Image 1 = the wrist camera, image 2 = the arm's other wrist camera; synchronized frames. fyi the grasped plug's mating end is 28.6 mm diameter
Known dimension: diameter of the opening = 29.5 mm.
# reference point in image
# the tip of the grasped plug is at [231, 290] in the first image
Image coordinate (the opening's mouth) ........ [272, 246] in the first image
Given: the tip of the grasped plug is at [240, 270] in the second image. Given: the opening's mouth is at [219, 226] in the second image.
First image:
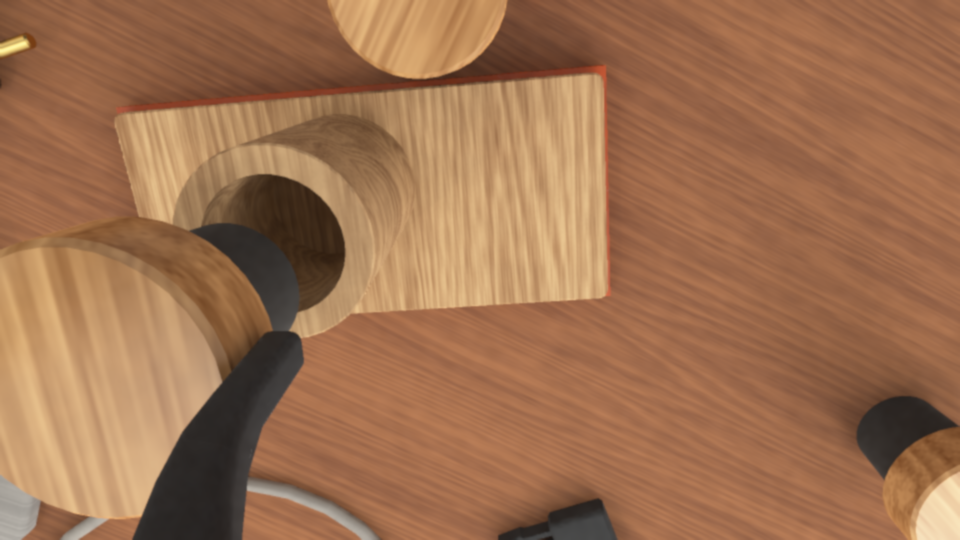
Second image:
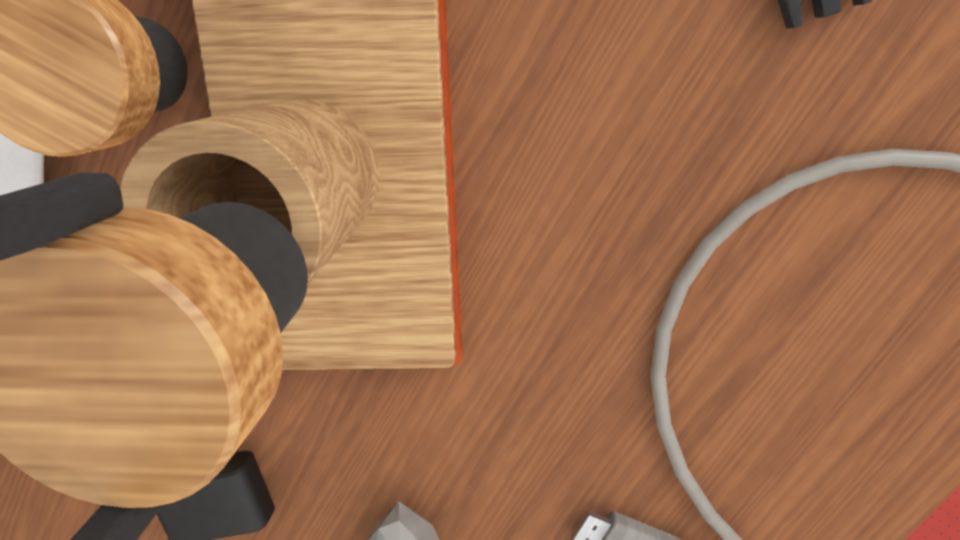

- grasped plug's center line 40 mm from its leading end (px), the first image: [98, 379]
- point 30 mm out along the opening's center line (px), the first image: [206, 302]
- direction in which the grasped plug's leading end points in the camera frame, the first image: [0.07, -0.27, 0.96]
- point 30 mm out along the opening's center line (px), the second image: [136, 277]
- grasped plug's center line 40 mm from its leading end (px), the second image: [103, 374]
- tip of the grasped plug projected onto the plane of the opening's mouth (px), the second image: [254, 258]
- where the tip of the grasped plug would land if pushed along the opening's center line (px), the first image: [246, 277]
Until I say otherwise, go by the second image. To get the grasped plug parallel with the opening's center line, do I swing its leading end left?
yes
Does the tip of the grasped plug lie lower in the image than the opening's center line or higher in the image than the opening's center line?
lower
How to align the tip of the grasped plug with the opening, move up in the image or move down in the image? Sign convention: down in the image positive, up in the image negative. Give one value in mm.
-6.5
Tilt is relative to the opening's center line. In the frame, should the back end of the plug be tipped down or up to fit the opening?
up
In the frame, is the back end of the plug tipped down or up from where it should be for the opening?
down
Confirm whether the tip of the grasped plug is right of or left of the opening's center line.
right
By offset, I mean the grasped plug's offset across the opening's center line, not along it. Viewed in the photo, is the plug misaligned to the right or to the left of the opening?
Right
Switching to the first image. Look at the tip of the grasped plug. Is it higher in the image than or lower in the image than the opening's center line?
lower
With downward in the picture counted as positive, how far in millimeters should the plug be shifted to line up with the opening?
-6.7 mm
